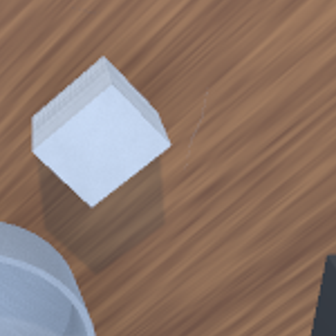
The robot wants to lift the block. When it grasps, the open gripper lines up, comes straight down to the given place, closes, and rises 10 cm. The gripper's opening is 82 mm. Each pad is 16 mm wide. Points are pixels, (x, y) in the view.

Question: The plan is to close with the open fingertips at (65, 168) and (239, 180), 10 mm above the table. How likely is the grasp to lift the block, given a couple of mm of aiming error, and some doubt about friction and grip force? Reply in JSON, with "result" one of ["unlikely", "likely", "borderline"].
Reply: {"result": "unlikely"}
